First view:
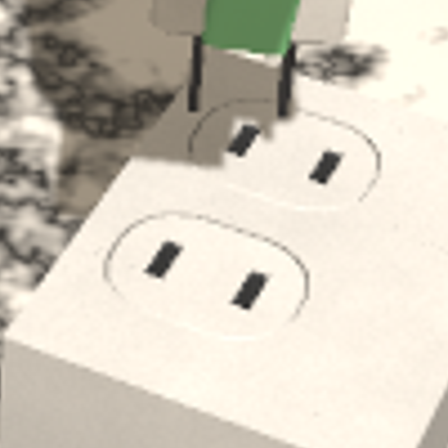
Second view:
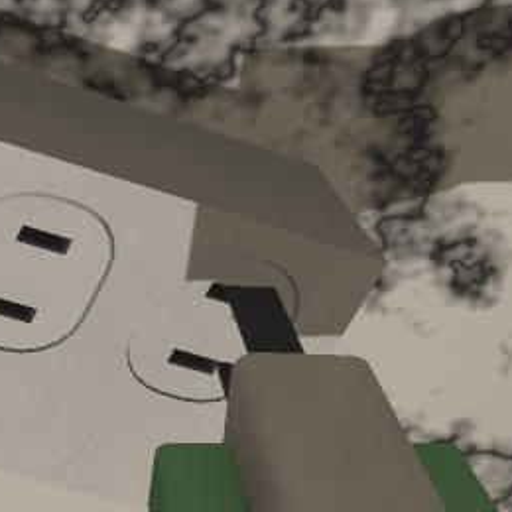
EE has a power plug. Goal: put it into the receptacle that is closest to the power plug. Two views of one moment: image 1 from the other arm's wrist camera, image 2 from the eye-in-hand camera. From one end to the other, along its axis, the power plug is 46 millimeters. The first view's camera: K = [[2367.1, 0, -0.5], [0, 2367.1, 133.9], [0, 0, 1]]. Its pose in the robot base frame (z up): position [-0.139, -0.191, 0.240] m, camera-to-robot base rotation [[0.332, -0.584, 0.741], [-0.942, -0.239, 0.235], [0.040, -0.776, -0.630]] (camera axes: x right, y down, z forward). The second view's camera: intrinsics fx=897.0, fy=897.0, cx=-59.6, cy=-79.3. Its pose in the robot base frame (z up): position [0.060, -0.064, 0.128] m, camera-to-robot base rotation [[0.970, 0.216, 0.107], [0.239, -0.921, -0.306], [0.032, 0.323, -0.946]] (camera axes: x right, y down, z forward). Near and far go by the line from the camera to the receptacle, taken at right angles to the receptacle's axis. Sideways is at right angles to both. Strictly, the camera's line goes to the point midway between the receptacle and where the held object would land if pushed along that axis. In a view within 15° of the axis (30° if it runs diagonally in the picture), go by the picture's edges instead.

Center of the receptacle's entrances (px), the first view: [284, 153]
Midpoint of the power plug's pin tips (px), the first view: [238, 101]
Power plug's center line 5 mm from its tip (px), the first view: [240, 75]
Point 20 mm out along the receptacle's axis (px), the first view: [301, 42]
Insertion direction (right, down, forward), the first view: [-0.04, 0.78, 0.63]
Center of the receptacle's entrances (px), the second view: [212, 329]
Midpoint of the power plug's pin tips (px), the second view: [244, 327]
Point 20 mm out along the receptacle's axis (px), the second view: [263, 449]
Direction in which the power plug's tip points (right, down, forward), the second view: [0.04, -0.30, 0.95]
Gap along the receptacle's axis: 7.8 mm
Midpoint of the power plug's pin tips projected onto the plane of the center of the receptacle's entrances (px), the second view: [225, 287]
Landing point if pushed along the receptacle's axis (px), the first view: [232, 143]

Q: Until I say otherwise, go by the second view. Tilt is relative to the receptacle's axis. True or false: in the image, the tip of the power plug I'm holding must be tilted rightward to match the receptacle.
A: False

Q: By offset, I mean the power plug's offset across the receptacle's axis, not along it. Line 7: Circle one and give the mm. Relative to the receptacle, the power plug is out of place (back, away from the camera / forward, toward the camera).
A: Forward, toward the camera, 6.4 mm

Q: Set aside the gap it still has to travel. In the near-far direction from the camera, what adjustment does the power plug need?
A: Move it farther from the camera.

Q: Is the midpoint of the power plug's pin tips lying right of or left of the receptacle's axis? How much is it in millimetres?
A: Right, 4.2 mm

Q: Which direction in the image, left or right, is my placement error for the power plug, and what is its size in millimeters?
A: Right, 4.2 mm

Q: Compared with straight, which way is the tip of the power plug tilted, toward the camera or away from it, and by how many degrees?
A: Away from the camera, 3°

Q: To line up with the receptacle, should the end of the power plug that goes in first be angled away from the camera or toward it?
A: toward

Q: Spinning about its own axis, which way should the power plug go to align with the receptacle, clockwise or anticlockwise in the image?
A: It should go clockwise.

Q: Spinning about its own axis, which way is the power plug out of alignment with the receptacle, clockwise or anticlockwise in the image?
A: It's out anticlockwise.

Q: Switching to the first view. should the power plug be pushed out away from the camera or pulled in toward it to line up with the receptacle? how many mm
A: pulled in toward the camera, 0.6 mm

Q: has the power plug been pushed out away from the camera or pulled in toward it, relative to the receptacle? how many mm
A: pushed out away from the camera, 0.6 mm
